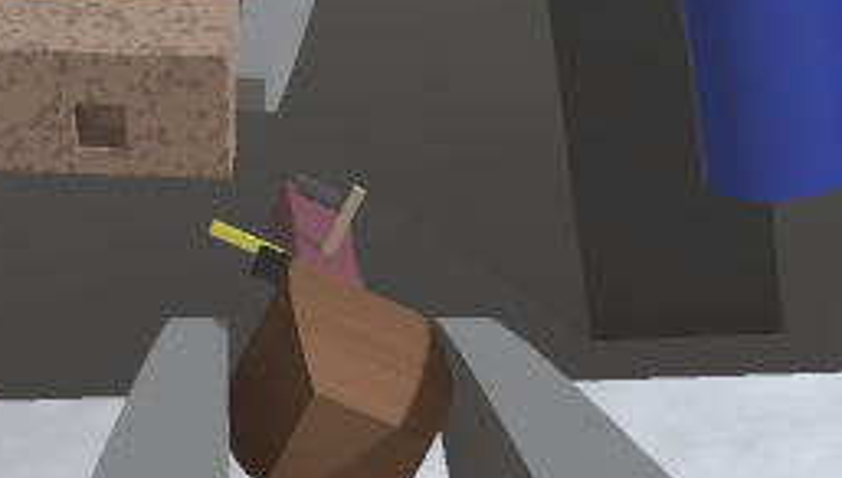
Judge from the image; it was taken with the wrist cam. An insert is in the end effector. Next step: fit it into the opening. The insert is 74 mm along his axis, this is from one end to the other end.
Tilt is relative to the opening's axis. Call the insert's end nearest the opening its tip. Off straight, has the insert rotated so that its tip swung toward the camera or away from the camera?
Away from the camera
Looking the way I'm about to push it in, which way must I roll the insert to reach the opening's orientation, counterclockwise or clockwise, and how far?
Counterclockwise, 25°.
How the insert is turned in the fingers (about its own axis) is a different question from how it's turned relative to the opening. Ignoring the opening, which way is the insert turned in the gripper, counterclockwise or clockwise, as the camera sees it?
It's turned clockwise in the gripper.
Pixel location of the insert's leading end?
(306, 202)
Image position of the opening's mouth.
(100, 127)
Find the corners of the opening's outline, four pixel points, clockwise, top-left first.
(74, 104), (124, 105), (126, 149), (77, 147)
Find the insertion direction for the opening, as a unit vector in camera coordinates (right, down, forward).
[0.07, -0.60, 0.79]
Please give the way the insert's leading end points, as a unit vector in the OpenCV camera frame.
[-0.01, -0.35, 0.94]
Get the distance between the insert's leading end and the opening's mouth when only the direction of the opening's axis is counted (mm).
12
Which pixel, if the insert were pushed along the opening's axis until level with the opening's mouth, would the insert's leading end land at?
(310, 151)
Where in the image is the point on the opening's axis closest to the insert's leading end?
(87, 176)
